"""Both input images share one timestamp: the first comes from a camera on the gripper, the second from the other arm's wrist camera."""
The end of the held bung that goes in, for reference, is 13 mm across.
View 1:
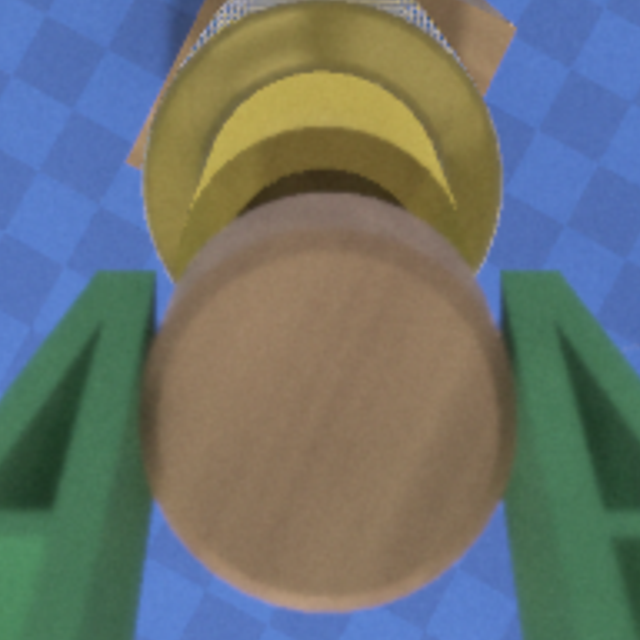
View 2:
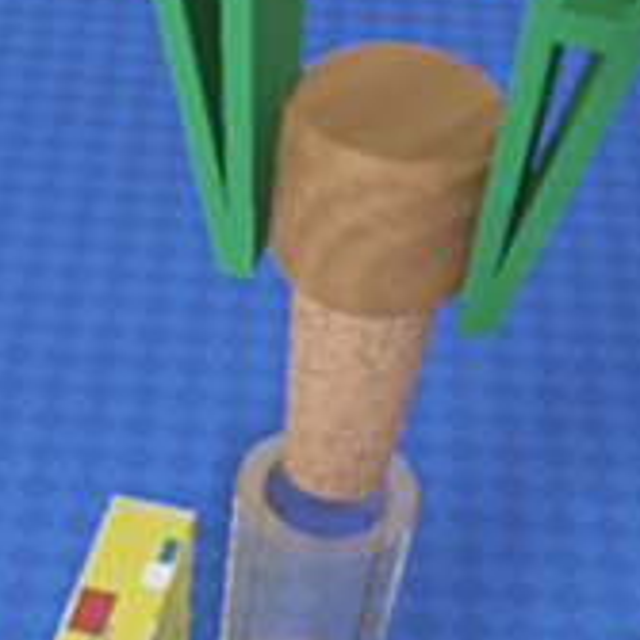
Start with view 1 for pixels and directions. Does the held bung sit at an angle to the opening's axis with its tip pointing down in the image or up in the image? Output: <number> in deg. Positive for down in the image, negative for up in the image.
0
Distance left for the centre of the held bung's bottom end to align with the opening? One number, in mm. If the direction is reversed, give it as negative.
0.3
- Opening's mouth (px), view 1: (323, 274)
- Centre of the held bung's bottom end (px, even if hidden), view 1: (328, 281)
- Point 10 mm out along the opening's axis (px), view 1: (323, 304)
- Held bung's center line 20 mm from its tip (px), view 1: (328, 347)
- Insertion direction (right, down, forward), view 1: [0.00, 0.05, 1.00]
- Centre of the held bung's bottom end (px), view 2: (335, 462)
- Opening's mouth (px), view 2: (327, 490)
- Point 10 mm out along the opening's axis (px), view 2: (340, 416)
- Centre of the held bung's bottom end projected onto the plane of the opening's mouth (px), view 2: (330, 489)
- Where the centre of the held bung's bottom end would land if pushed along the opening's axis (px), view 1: (328, 270)
